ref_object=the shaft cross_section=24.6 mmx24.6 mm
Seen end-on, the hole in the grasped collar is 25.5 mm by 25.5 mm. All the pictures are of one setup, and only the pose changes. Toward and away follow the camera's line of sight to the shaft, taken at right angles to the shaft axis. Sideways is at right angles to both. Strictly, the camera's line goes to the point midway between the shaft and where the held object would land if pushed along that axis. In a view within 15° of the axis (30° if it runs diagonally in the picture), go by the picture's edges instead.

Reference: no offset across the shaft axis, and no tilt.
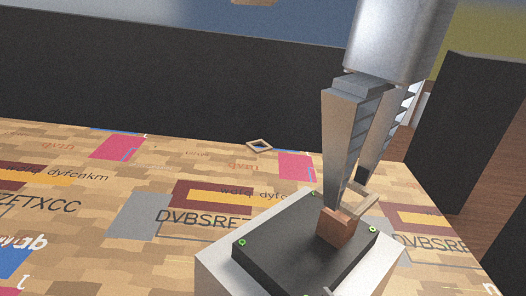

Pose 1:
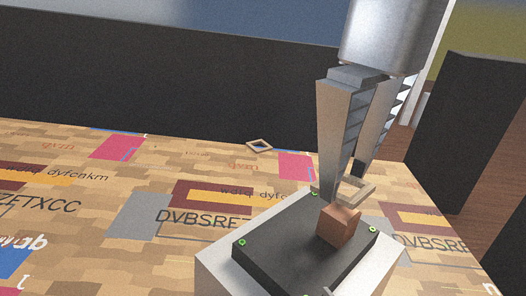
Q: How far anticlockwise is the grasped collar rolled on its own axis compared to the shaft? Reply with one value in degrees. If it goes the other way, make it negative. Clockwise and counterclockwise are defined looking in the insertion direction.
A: 0.0
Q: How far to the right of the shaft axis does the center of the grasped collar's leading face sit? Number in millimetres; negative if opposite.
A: -4.2
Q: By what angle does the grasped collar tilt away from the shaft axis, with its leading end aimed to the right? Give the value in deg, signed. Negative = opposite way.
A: 7.1
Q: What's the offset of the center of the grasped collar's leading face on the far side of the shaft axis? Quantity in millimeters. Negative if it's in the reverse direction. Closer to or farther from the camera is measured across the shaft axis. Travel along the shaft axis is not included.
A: 1.9
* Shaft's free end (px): [342, 209]
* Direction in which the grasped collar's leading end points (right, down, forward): [-0.02, 0.92, 0.40]

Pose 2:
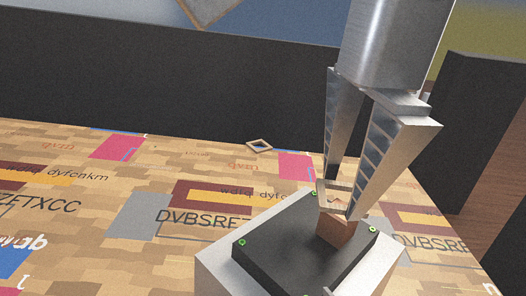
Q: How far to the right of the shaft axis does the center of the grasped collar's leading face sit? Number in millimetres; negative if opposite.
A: -4.2
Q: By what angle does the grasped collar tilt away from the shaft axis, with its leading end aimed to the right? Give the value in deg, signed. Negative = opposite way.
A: 0.0
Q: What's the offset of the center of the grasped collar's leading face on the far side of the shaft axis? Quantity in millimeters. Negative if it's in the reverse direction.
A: 2.9
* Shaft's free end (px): [342, 209]
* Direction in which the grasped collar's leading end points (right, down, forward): [-0.11, 0.87, 0.48]

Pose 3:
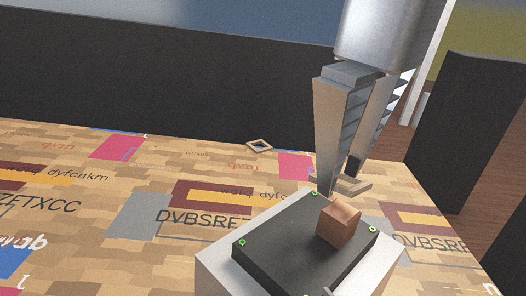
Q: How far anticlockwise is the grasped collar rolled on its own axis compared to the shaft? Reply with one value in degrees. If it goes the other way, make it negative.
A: 0.0
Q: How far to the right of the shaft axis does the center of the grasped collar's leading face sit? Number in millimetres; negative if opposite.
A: -7.4
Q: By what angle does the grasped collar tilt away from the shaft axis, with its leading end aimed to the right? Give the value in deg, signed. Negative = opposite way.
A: 4.2
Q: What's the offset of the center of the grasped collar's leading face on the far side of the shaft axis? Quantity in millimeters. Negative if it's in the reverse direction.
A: 3.2
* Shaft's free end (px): [342, 209]
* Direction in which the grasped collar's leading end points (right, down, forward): [-0.14, 0.96, 0.23]

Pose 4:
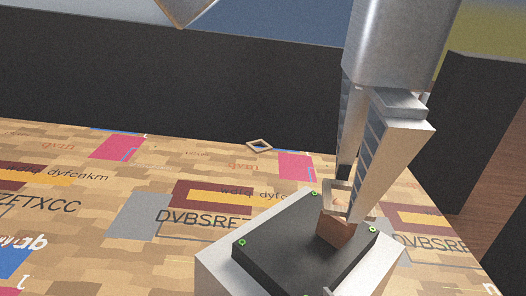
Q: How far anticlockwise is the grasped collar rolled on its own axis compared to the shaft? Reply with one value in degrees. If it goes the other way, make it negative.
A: 35.6
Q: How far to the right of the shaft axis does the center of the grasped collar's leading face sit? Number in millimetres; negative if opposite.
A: 1.2
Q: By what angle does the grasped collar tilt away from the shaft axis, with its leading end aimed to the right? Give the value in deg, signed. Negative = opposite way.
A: 1.3
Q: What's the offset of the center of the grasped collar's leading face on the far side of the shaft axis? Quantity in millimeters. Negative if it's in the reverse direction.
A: -3.1
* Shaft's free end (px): [342, 209]
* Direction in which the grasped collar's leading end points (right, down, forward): [-0.07, 0.85, 0.52]
